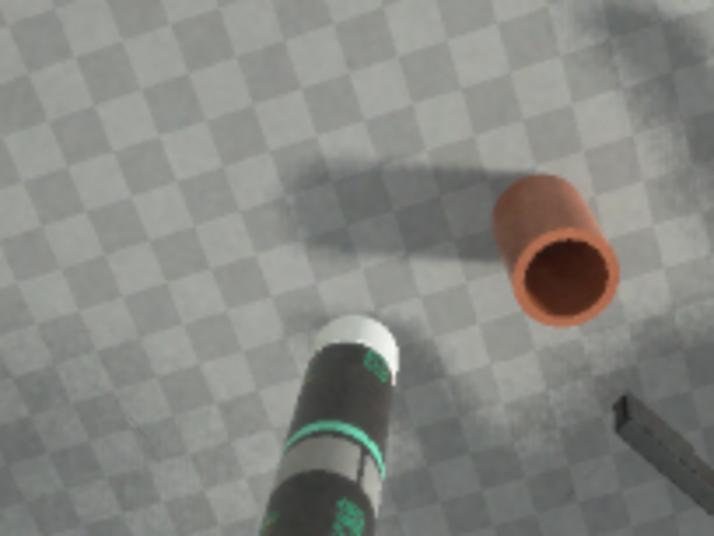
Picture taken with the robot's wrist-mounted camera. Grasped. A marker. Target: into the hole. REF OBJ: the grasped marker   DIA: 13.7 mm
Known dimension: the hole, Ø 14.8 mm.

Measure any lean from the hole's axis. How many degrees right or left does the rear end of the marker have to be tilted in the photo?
5.2° right.

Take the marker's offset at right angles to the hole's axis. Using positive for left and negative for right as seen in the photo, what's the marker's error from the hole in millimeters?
+37.0 mm

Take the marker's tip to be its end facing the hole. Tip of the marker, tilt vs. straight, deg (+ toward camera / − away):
-4.9°
